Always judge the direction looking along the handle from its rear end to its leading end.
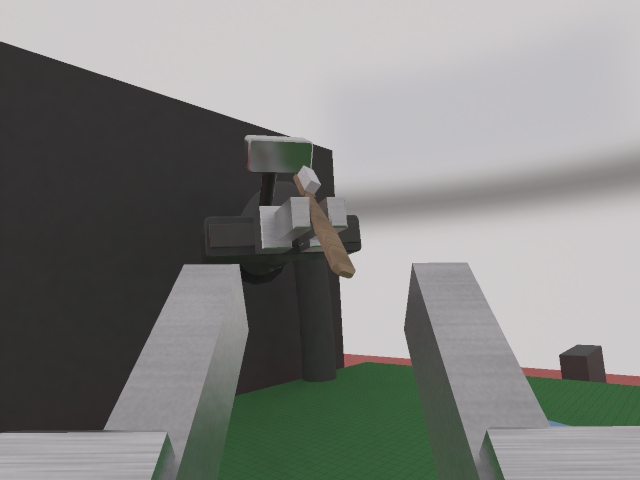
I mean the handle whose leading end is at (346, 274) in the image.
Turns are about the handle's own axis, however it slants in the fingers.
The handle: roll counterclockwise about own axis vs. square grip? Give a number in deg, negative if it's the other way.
24
